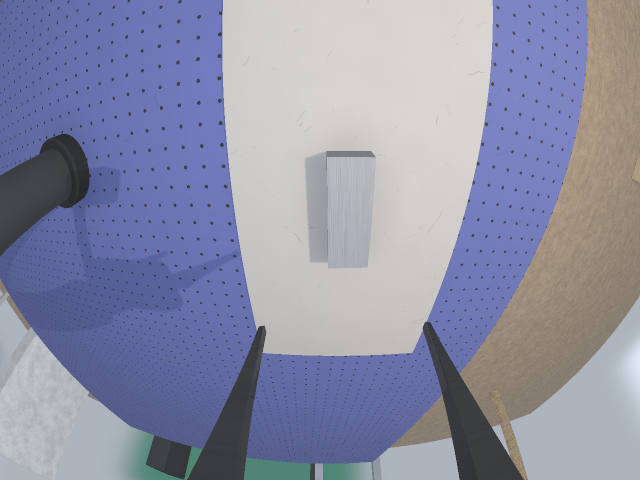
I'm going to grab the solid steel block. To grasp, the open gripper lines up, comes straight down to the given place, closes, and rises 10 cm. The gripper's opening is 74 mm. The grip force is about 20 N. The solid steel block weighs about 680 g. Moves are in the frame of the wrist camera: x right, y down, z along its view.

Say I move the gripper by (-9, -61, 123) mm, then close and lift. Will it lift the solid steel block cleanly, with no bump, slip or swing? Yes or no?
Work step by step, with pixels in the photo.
Open fingertips: (282, 218) and (364, 217)
Their height above the table: 9 mm
Way in: a finger hits the solid steel block at (366, 226).
Answer: No

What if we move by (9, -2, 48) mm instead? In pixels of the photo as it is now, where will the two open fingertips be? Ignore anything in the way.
(295, 301) and (410, 298)

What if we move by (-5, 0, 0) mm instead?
(254, 327) and (412, 325)

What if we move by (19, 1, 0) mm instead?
(306, 333) and (457, 324)

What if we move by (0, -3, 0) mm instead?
(265, 323) and (424, 319)

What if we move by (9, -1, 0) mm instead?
(284, 327) and (440, 321)

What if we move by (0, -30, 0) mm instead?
(263, 265) and (426, 263)

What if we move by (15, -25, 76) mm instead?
(306, 262) and (406, 260)

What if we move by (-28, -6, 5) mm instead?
(213, 310) and (365, 312)
